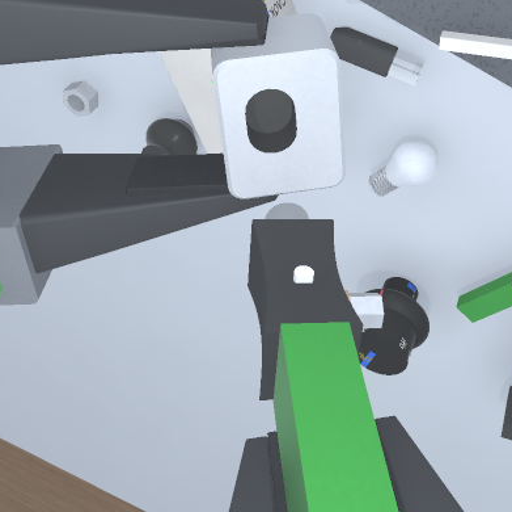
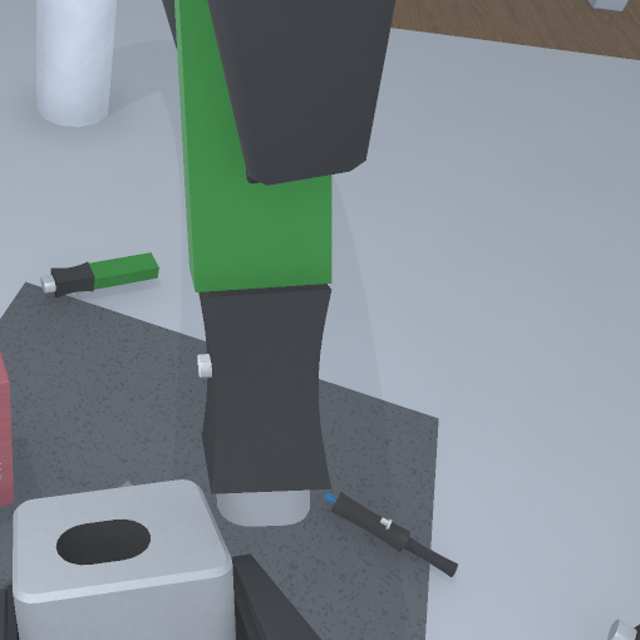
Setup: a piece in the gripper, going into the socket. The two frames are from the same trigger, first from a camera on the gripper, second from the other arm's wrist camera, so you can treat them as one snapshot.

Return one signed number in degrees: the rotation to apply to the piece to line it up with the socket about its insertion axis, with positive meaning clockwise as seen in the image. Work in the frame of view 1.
-9

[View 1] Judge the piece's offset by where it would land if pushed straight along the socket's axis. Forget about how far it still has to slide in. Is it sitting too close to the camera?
No

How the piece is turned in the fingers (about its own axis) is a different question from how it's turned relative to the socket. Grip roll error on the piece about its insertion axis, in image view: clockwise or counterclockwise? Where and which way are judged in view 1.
clockwise
